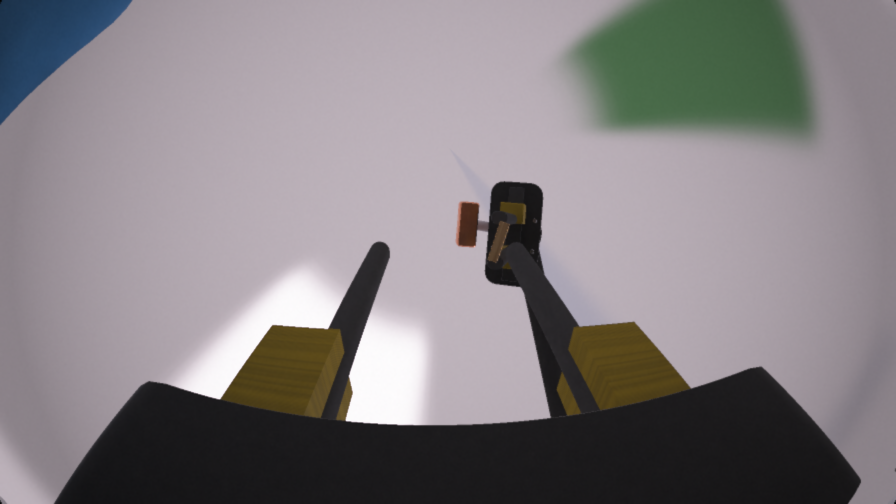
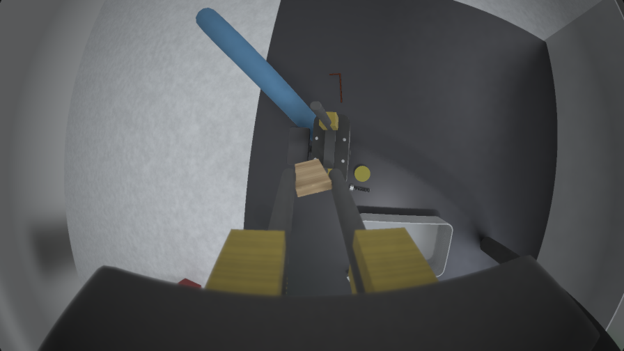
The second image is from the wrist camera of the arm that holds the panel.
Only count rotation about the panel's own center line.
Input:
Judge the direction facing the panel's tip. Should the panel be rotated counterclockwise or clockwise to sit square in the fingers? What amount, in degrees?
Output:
counterclockwise, 13°
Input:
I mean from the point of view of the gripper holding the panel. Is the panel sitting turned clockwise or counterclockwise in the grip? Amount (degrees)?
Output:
counterclockwise, 13°
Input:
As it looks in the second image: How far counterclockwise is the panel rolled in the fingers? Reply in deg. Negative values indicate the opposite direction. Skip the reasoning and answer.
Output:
13
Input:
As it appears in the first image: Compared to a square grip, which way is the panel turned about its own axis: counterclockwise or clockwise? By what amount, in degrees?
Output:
clockwise, 13°
